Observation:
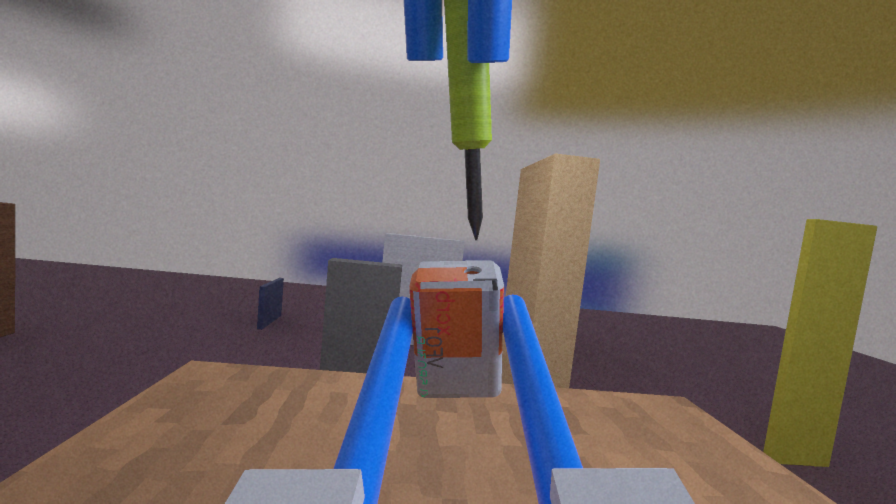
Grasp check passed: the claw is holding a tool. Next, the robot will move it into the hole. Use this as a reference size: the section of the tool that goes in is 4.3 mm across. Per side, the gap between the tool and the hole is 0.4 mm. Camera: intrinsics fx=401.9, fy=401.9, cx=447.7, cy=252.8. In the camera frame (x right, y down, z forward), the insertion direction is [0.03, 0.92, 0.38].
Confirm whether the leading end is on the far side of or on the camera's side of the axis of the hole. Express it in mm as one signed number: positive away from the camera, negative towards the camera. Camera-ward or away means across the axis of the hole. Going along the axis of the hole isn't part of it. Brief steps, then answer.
Leading end at (476, 240), hole at (472, 270)
Gap along the axis ≈ 11.0 mm
Pushed straight in, it lands at (476, 275)
Its miss has a component of 5.1 px towards the camera
Scale that way ≈ 1.43 px/mm
Offset = 5.1 / 1.43 = 3.6 mm
Answer: -3.6

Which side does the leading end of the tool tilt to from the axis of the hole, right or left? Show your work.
Leading end at (476, 240)
50 mm back along its center line: (467, 48)
If it were straight, that would be at (475, 42)
The difference has a component of 7.9 px left
At about 4.08 px/mm, that's 7.9 / 4.08 = 1.9 mm
Its rear end leans asin(1.9 / 50) = 2° that way, so its leading end points right
Answer: right

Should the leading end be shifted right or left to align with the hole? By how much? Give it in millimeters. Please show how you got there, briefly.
Leading end at (476, 240), hole at (472, 270)
Gap along the axis ≈ 11.0 mm
Pushed straight in, it lands at (476, 275)
Its miss has a component of 4.3 px right
Scale that way ≈ 3.36 px/mm
Offset = 4.3 / 3.36 = 1.3 mm
Answer: 1.3 mm left

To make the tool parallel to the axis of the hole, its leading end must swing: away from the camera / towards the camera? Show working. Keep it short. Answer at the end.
If it were straight, the tool would be seen about 69° from end-on
It's seen about 78° from end-on
Its rear end leans 78 - 69 = 9° away from the camera, so its leading end points towards the camera
Answer: away

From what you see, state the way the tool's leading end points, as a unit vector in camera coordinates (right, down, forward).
[0.06, 0.97, 0.24]
